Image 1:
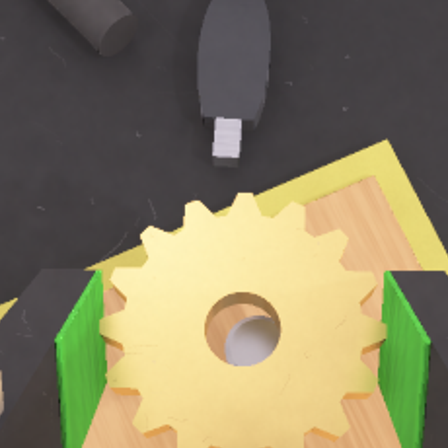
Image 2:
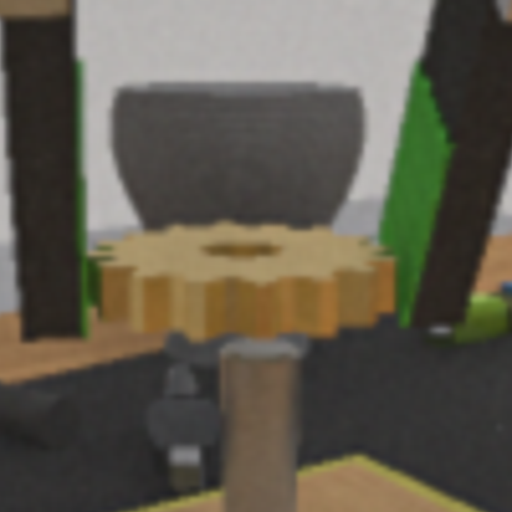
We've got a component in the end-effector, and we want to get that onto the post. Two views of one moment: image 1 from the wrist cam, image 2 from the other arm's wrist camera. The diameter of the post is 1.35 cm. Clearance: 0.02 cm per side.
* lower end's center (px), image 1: [242, 339]
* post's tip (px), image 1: [258, 347]
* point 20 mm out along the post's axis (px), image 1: [260, 324]
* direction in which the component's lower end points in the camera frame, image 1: [0.01, 0.20, 0.98]
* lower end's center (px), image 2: [241, 300]
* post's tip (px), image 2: [260, 346]
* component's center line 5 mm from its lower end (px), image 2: [242, 271]
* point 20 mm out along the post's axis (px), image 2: [261, 232]
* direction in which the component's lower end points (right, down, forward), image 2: [-0.03, 0.95, 0.32]
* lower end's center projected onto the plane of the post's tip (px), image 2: [241, 348]
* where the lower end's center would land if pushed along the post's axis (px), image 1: [242, 348]
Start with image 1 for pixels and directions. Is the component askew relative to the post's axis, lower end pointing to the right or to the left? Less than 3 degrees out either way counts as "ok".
ok
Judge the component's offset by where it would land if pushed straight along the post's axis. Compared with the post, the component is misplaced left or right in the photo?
Left
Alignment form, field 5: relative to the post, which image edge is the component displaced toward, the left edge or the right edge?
Left edge
